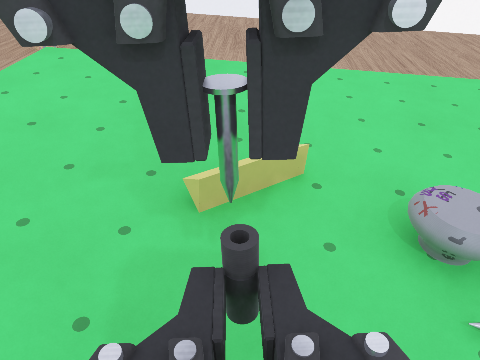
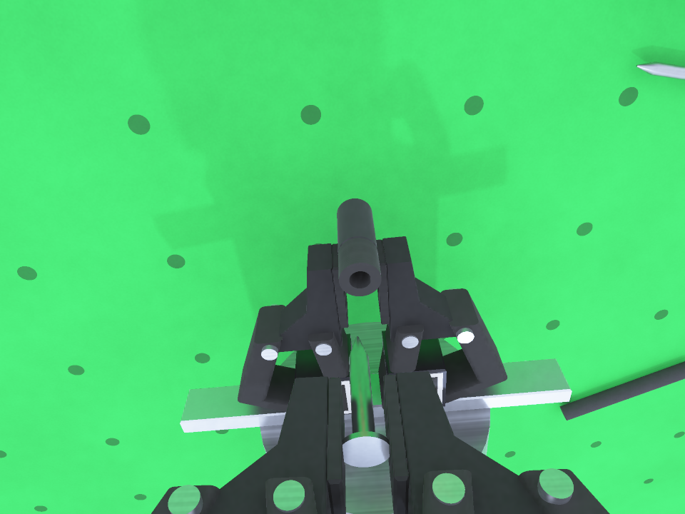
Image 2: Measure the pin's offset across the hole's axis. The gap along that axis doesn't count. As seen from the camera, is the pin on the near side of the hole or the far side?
far

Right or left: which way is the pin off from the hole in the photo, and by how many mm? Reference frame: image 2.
Left, 1.6 mm
